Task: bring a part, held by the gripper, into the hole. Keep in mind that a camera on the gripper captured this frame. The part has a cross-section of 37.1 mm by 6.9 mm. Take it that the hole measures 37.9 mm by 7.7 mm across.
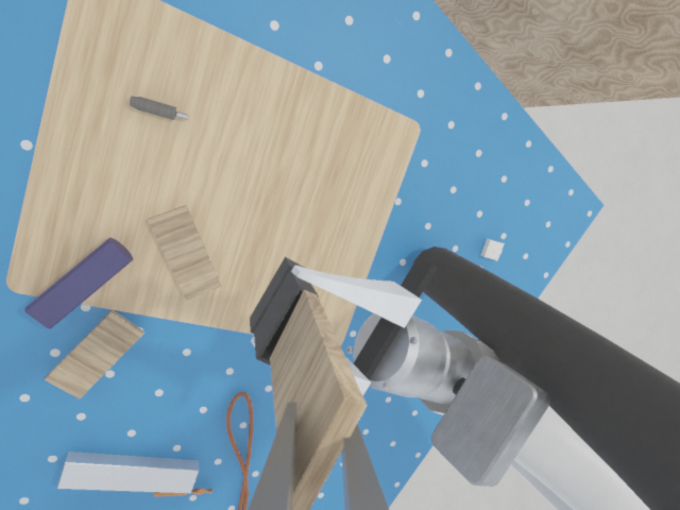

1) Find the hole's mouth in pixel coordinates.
(287, 327)
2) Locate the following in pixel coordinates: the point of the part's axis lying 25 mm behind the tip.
(299, 351)
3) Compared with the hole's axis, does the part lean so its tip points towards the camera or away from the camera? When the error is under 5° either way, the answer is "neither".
neither
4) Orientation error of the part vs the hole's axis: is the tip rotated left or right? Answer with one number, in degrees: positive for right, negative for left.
+2
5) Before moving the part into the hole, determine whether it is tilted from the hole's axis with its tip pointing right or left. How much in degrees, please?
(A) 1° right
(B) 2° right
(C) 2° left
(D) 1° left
B
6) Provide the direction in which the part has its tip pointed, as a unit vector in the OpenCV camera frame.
[-0.20, -0.26, 0.95]
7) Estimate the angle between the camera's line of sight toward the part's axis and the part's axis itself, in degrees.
24
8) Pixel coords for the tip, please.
(293, 327)
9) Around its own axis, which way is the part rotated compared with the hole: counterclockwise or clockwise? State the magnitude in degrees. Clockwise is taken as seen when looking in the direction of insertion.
5° counterclockwise
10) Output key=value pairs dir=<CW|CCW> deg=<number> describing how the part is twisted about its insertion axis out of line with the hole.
dir=CCW deg=5
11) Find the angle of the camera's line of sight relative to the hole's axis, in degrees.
21
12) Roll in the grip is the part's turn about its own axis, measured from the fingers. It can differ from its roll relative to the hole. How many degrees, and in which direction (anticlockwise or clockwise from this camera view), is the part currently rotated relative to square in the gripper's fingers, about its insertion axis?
26°, clockwise
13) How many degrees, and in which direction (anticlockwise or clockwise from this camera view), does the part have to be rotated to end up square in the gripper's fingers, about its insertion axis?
26°, anticlockwise
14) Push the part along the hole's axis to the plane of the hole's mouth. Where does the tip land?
(291, 320)
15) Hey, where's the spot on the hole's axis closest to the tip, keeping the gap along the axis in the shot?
(289, 334)
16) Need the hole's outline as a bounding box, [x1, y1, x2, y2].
[261, 290, 313, 363]
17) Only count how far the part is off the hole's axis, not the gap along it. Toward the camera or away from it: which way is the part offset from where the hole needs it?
Toward
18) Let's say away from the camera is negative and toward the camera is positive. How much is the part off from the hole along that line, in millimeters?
+2.9 mm
